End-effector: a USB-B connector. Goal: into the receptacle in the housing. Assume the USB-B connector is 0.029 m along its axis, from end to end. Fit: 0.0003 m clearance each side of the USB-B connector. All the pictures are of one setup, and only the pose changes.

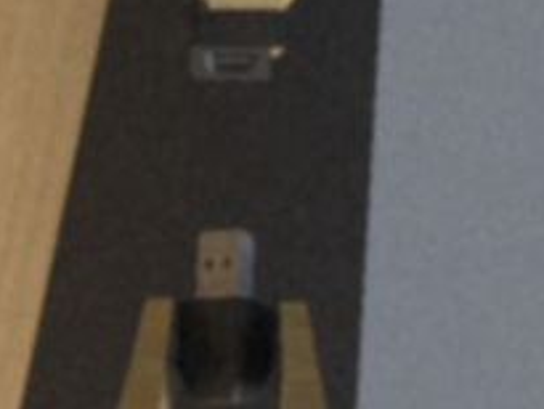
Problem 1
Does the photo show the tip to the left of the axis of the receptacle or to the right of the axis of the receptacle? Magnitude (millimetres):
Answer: Right, 0.1 mm

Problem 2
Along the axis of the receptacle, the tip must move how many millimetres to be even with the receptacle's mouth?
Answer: 27.9 mm

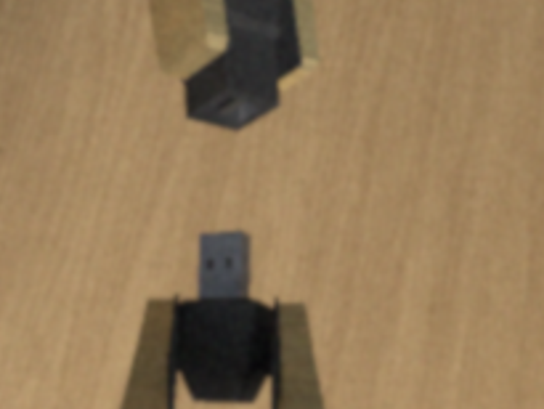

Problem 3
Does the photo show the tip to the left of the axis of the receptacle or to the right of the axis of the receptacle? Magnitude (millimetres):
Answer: Left, 2.4 mm

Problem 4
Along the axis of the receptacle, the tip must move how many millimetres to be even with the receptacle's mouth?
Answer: 25.2 mm

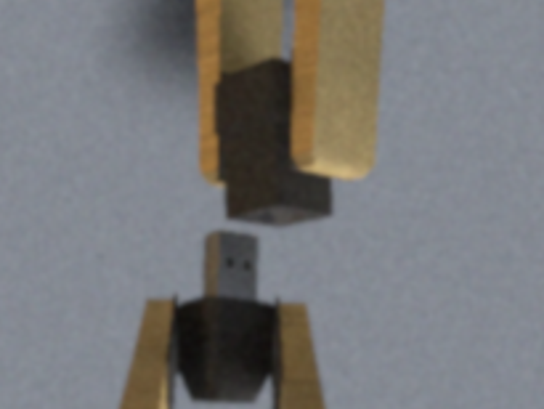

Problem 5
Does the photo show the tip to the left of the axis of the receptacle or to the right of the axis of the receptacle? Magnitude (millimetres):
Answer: Left, 8.7 mm

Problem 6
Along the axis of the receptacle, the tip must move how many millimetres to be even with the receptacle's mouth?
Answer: 1.2 mm

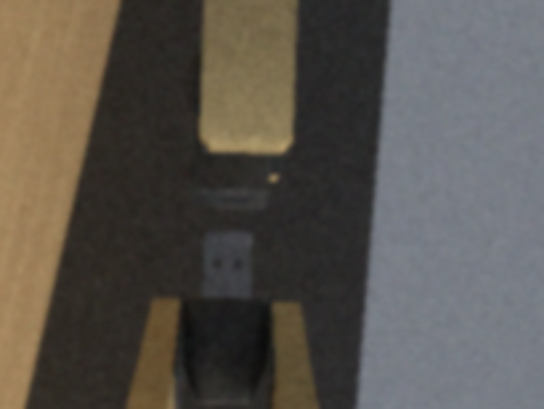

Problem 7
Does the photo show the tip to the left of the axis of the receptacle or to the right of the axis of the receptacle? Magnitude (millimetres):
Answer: 0.0 mm

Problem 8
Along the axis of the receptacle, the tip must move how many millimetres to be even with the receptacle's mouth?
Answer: 6.7 mm

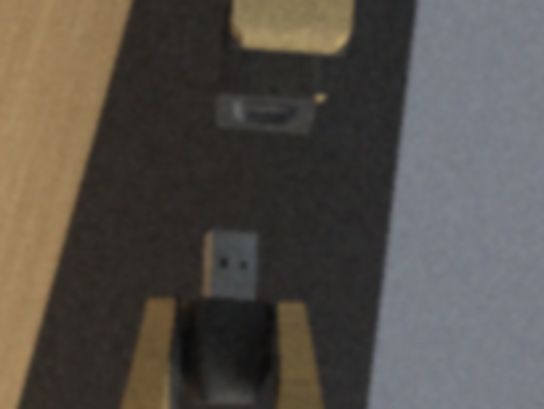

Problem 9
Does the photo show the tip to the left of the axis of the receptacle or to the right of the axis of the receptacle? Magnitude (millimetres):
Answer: Left, 4.2 mm

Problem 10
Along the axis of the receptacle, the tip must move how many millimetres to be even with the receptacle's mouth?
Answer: 9.7 mm

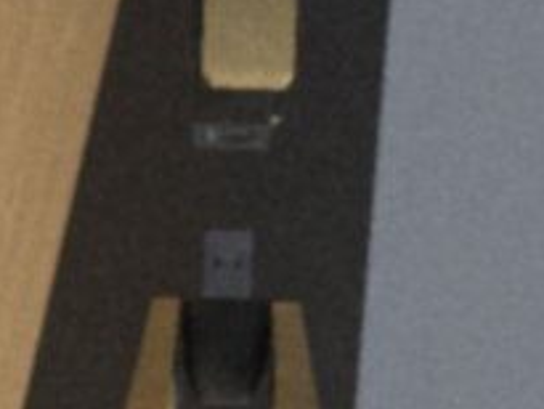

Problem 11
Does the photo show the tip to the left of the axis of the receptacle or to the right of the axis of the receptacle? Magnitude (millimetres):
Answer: 0.0 mm

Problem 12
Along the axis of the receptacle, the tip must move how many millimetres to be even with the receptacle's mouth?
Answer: 18.1 mm

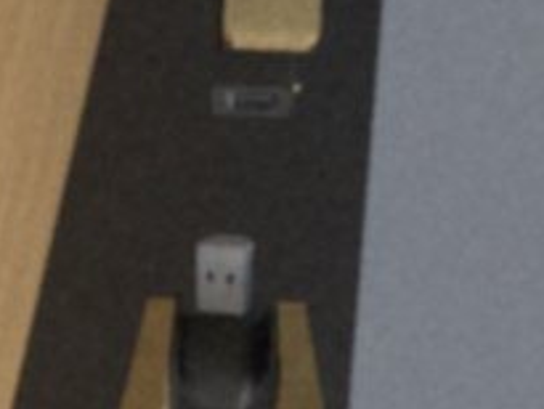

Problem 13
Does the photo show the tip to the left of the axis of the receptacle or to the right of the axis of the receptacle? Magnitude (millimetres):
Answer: Left, 3.4 mm

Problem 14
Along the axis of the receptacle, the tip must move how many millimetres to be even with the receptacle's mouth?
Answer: 23.9 mm

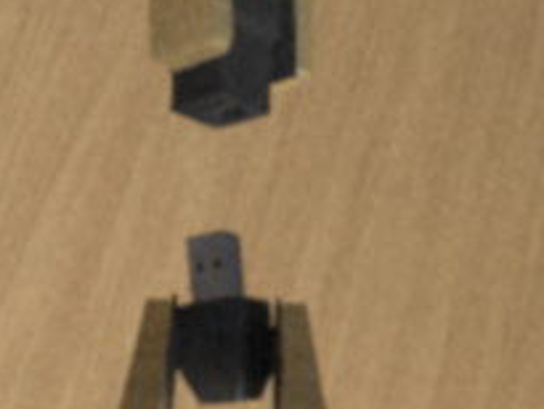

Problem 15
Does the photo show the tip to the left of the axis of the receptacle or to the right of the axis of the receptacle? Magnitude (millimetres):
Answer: 0.0 mm

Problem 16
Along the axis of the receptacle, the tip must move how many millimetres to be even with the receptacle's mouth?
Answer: 22.6 mm
